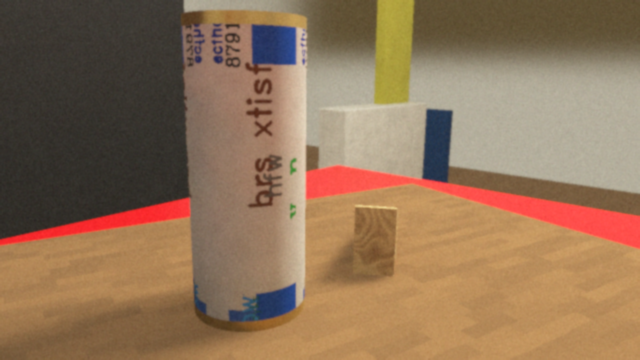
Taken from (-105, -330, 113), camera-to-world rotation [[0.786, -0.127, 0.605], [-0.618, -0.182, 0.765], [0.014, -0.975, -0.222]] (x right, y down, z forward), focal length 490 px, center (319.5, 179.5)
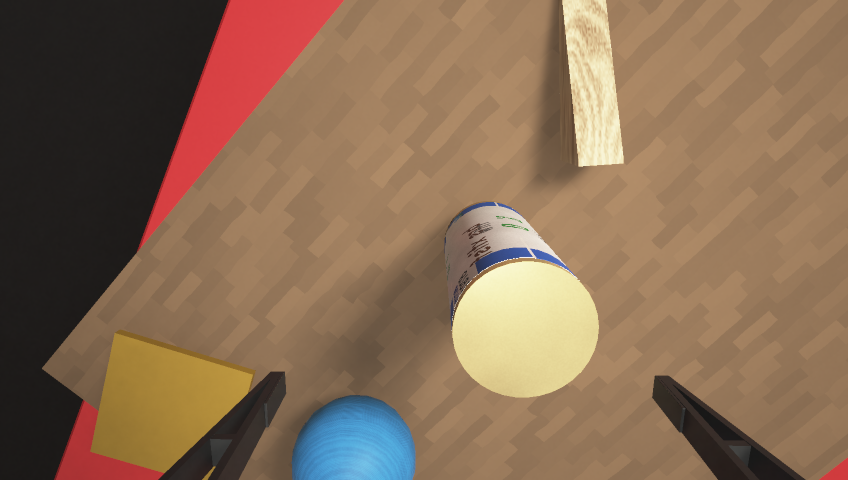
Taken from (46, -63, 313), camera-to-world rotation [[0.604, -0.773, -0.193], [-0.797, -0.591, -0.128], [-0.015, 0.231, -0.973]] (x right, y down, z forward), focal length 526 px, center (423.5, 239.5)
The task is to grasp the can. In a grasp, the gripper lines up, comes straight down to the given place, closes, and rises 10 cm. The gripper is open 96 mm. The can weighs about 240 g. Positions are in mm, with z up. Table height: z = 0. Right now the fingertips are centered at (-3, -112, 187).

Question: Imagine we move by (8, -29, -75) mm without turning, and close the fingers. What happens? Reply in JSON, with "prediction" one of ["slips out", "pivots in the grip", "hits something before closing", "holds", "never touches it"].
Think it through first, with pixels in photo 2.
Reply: Open fingertips: (406, 318) and (644, 320)
Their height above the table: 113 mm
Way in: clear.
The fingers overlap it by 21 mm from their tips.
Width at the pads: 52 mm
Once gripped, the pads press on it head-on.
Weight: about 240 g
Center of mass: (501, 276), 4 mm horizontally from the middle of where it's gripped
The pads can hold that.
Answer: {"prediction": "holds"}
